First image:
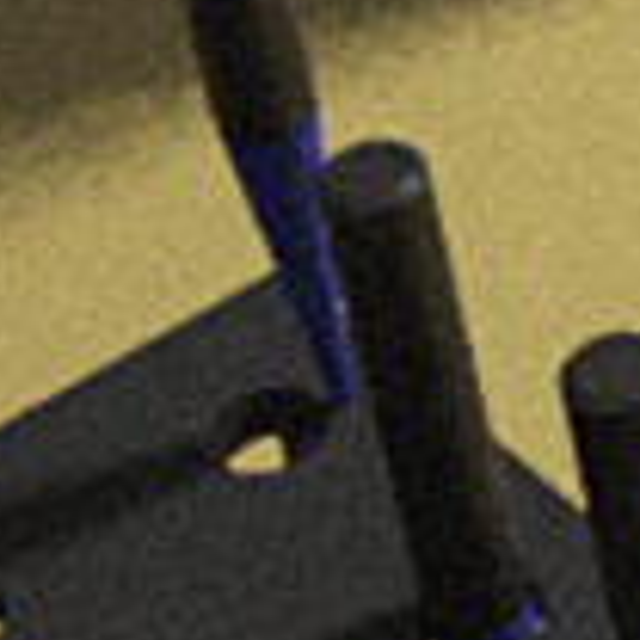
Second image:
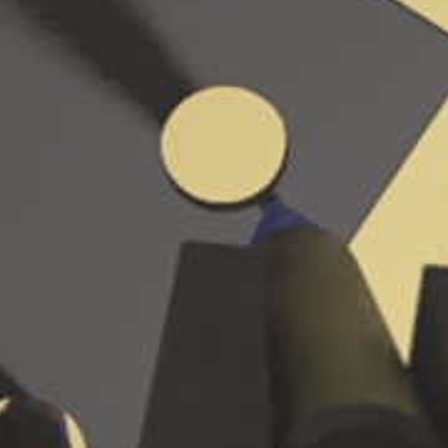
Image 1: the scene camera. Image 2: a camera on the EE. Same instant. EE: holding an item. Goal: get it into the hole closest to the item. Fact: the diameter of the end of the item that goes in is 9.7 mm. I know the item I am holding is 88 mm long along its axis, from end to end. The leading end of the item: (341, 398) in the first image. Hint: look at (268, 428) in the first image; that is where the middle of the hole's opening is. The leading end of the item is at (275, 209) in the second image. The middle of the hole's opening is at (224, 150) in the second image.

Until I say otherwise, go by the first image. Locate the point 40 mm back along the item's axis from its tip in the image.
(256, 74)
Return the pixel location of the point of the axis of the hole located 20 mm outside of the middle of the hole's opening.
(225, 271)
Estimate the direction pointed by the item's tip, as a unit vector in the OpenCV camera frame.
[0.06, 0.77, 0.63]
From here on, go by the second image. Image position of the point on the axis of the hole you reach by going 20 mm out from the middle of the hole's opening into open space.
(230, 183)
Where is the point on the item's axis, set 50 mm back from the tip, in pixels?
(311, 330)
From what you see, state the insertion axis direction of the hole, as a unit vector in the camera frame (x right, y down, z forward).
[0.09, -0.16, 0.98]
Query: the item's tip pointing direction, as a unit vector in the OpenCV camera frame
[0.09, -0.16, 0.98]
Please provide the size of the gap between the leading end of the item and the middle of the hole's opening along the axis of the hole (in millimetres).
0.6 mm
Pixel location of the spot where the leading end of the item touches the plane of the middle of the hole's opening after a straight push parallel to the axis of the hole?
(275, 208)
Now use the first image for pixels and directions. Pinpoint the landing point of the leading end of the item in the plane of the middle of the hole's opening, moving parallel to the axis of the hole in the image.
(342, 403)
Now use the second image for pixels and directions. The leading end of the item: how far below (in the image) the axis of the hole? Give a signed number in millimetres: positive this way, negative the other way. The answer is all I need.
5.5
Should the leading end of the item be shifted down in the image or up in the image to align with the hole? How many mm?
Up, 5.5 mm
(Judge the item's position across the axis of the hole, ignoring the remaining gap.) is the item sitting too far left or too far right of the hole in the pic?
too far right
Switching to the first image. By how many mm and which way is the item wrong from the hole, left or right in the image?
7.3 mm right
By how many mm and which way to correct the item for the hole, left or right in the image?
7.3 mm left
